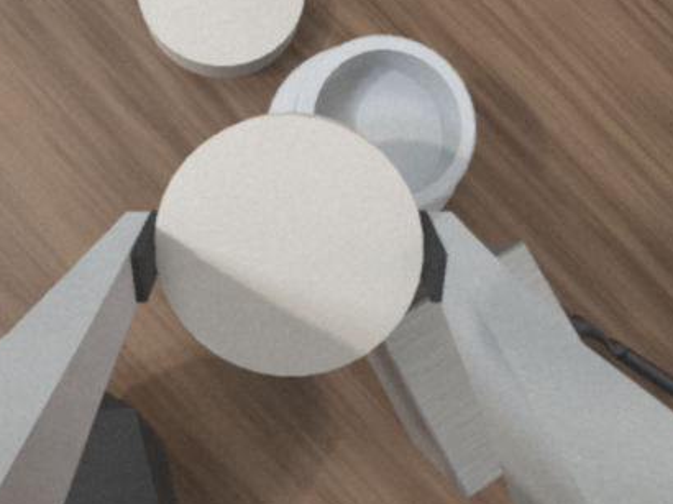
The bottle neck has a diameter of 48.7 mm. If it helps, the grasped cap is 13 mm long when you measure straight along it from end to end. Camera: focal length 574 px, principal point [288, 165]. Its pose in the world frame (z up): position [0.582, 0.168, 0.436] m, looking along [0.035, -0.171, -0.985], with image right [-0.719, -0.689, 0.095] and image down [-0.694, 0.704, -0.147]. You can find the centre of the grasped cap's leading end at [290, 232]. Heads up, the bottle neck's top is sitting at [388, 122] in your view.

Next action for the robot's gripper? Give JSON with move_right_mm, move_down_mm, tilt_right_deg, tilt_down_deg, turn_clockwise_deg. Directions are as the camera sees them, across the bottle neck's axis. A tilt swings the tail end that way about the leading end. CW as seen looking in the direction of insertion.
{"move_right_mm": 27.3, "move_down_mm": -29.5, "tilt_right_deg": 9, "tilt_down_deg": -17, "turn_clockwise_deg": 0}
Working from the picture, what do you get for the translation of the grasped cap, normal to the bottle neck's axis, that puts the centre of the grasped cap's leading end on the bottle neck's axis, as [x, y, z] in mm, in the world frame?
[0.7, -40.2, 0.0]
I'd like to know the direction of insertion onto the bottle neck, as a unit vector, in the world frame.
[0.00, 0.00, -1.00]
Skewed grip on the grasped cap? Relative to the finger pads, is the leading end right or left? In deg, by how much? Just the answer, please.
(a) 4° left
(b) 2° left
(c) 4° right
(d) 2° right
c
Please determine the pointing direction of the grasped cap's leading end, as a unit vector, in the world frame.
[0.09, -0.31, -0.95]
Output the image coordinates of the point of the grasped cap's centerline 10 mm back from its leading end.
[287, 245]
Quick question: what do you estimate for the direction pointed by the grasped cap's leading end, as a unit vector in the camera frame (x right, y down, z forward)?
[0.06, -0.14, 0.99]
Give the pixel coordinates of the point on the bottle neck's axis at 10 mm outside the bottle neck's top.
[399, 113]
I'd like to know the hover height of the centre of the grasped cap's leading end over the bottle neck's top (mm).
15.3
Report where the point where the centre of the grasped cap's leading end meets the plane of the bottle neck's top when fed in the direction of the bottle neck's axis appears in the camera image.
[284, 234]
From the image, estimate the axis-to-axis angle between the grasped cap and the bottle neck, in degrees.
19
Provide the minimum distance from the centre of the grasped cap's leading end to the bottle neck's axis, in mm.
40.2
